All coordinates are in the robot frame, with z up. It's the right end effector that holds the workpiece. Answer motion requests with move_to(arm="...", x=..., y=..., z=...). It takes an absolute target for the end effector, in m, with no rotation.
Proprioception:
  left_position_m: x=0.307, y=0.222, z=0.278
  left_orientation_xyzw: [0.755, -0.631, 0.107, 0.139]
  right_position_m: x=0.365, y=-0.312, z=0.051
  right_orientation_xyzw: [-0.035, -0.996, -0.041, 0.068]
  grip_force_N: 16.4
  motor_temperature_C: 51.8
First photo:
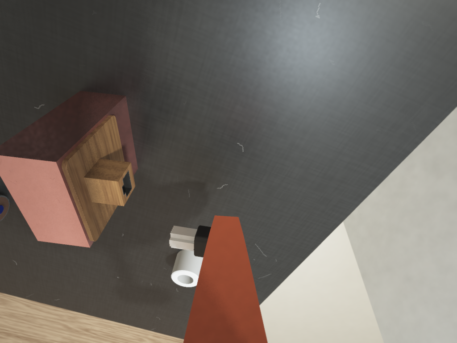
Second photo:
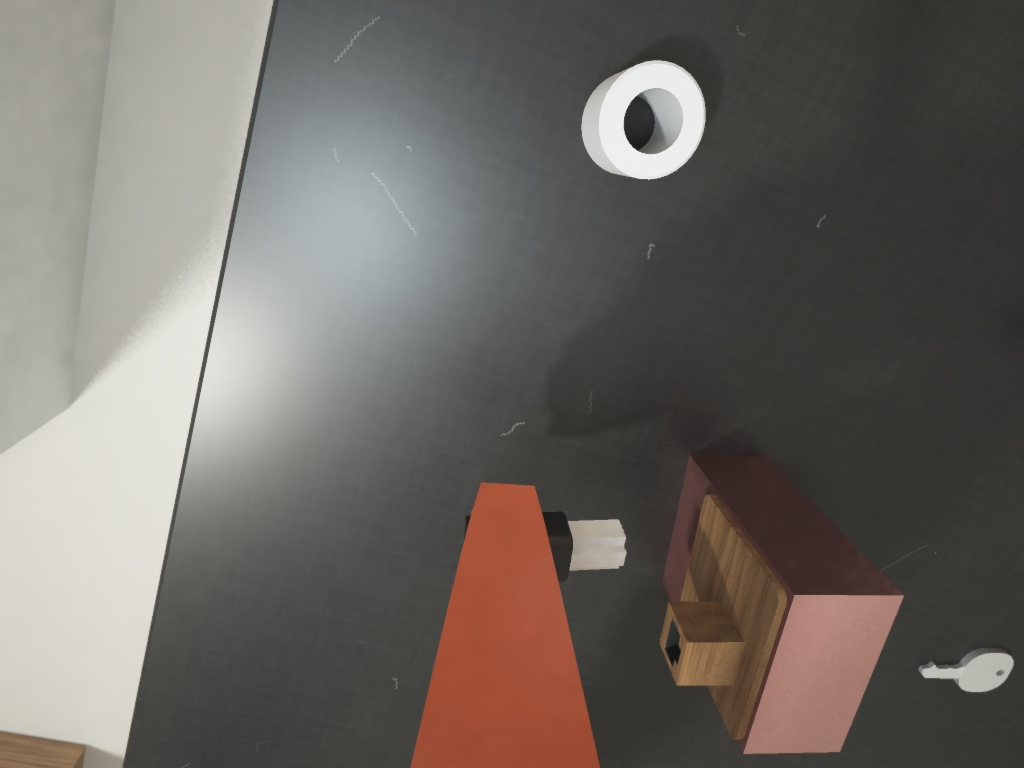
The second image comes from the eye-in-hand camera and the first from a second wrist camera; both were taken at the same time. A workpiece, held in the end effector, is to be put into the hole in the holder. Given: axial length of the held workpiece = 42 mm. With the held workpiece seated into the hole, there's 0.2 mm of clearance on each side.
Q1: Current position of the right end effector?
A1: x=0.365, y=-0.312, z=0.051
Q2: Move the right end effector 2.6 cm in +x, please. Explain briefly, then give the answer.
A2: Now at x=0.365, y=-0.312, z=0.051
Move by x=0.026, y=0.000, z=0.000
x: 0.365 + 0.026 = 0.391
y: -0.312 + 0.000 = -0.312
z: 0.051 + 0.000 = 0.051
Final answer: move_to(arm="right", x=0.391, y=-0.312, z=0.051)
